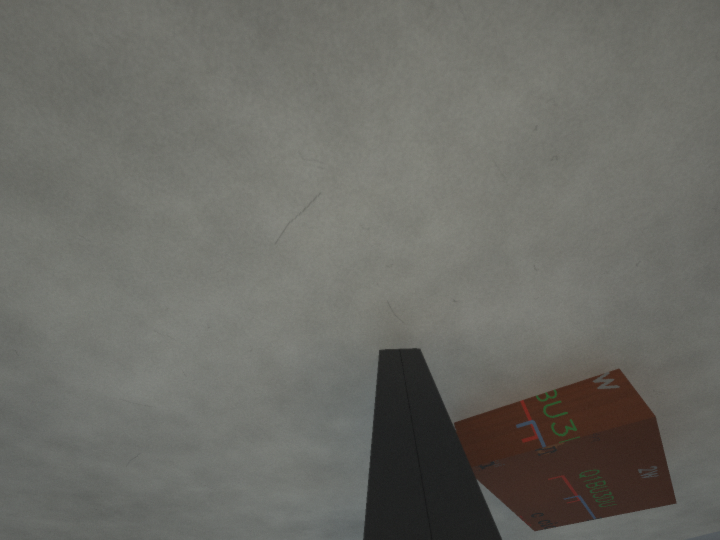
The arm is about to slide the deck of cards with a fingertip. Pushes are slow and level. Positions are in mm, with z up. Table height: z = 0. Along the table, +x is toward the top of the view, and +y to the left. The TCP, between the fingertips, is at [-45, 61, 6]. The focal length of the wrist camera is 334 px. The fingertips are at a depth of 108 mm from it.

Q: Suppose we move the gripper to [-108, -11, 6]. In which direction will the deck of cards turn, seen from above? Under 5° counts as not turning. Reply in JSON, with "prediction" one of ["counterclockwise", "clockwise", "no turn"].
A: {"prediction": "no turn"}

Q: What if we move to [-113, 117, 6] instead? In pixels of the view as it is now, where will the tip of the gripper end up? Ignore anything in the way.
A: [262, 457]
